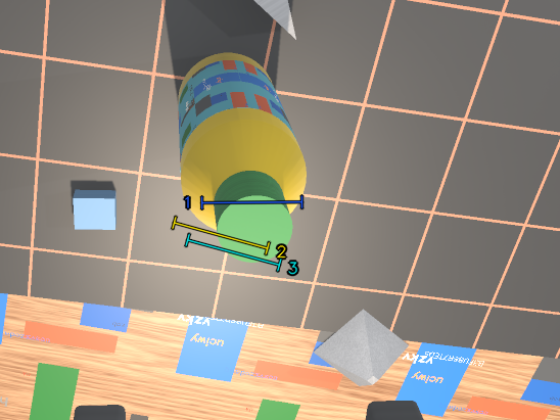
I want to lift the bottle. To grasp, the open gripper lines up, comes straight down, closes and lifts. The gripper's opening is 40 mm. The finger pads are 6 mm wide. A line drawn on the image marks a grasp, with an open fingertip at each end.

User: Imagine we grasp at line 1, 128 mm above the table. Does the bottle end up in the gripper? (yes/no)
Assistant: yes
